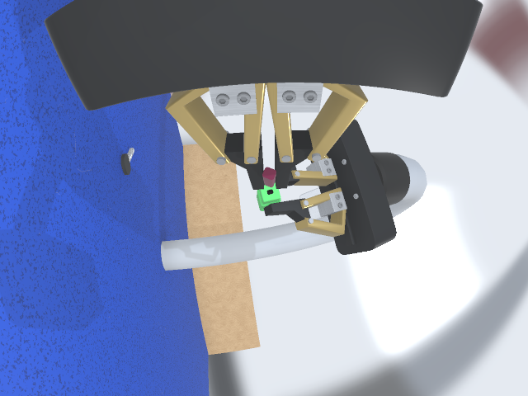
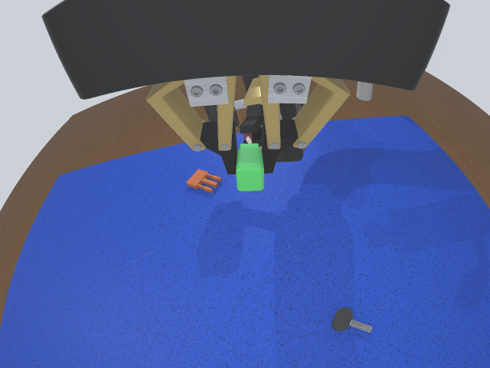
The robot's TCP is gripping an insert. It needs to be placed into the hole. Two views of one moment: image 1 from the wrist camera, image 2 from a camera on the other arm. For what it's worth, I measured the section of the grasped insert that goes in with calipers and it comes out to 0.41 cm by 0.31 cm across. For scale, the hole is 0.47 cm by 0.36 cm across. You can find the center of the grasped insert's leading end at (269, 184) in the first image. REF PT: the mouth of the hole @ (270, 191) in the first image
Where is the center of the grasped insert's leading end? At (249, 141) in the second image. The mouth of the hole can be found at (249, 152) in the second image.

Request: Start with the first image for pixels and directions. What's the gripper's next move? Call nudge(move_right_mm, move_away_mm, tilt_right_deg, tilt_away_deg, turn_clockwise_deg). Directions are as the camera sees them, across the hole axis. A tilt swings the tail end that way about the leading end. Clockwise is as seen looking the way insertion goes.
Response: nudge(1.7, 1.1, 3, 7, -36)
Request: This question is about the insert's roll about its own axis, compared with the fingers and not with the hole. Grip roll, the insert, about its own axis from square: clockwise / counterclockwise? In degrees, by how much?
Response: Can't tell exactly from this view: somewhere between 57° clockwise and 14° clockwise. A closer look or another angle would help.
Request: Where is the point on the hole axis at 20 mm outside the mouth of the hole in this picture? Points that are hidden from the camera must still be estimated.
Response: (272, 184)
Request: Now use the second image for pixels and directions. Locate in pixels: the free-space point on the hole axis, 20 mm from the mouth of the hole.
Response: (249, 139)
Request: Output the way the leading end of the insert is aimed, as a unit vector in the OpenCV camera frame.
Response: [0.10, 0.49, -0.87]
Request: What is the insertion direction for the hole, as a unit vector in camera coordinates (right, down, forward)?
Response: [0.02, 0.59, -0.81]
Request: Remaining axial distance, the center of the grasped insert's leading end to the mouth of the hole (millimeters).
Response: 21.0 mm
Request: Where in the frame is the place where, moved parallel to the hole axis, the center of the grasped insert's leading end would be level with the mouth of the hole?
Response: (249, 154)
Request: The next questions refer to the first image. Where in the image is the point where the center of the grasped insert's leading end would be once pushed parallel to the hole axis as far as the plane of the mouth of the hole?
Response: (267, 192)
